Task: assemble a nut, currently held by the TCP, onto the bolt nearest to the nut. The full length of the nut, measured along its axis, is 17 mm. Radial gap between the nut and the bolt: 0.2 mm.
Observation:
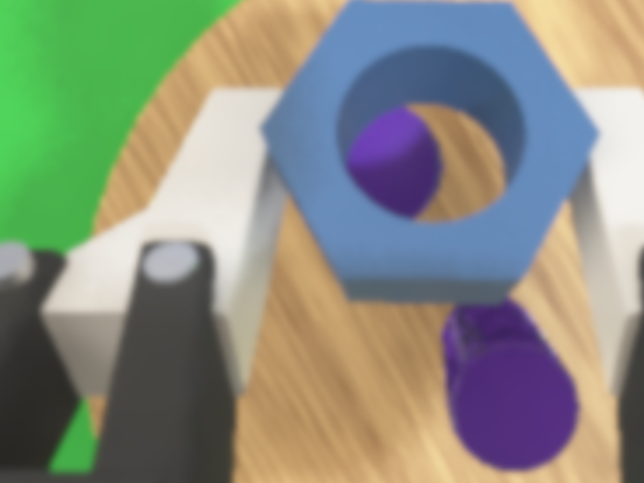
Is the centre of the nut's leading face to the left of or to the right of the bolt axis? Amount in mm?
right, 7 mm
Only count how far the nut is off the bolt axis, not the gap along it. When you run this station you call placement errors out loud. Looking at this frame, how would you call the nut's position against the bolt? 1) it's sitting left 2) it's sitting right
2
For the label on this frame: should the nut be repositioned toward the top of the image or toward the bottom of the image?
Top
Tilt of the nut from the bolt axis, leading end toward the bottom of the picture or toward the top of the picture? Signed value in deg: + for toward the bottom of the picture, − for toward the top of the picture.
18
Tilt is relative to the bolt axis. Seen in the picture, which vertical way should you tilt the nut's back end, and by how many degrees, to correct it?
Down, 18°
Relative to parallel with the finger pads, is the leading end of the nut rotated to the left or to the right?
left
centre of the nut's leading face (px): (424,178)
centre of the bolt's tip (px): (376,166)
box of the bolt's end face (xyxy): [315, 105, 437, 227]
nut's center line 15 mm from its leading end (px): (430,137)
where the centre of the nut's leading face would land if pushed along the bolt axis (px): (424,177)
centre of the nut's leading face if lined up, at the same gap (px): (369,165)
